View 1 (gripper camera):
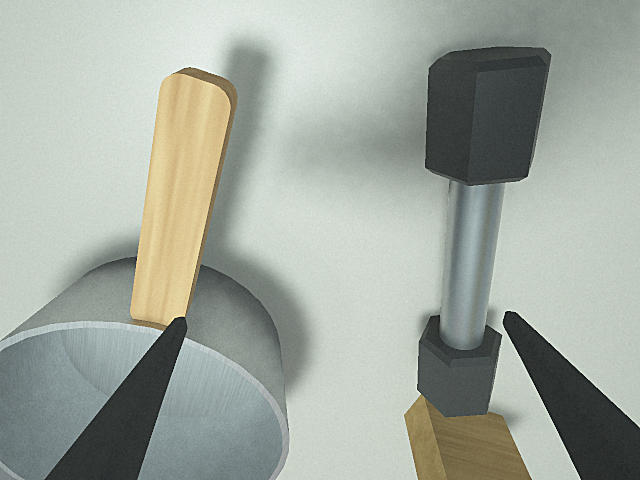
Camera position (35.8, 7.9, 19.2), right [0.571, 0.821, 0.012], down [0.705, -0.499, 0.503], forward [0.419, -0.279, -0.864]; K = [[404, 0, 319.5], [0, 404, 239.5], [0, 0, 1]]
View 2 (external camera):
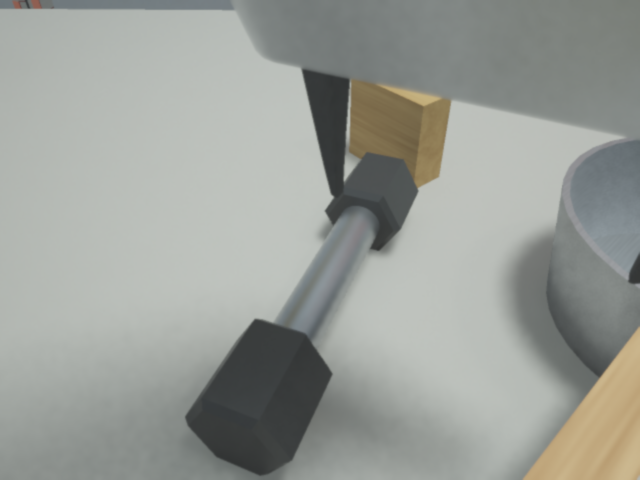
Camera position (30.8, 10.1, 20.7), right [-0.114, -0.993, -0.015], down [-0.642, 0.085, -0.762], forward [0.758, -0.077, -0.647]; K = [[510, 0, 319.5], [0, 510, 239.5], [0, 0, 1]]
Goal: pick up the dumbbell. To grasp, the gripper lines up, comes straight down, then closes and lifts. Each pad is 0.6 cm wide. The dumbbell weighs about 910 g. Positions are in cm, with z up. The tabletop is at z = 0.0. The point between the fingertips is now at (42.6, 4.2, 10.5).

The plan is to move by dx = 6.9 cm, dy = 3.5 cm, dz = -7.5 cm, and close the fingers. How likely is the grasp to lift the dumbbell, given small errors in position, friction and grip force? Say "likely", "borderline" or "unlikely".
unlikely

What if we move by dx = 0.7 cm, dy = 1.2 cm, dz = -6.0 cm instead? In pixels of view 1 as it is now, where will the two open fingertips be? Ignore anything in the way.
(259, 221) and (478, 218)

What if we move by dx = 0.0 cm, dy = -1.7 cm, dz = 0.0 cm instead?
(143, 348) and (447, 343)

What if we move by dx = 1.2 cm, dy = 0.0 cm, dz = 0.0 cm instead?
(216, 348) and (519, 343)

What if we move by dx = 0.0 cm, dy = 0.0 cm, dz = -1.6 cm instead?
(199, 289) and (483, 284)

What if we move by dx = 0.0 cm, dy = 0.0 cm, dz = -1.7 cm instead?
(200, 287) and (482, 282)

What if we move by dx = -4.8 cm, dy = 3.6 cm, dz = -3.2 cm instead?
(188, 79) and (513, 75)
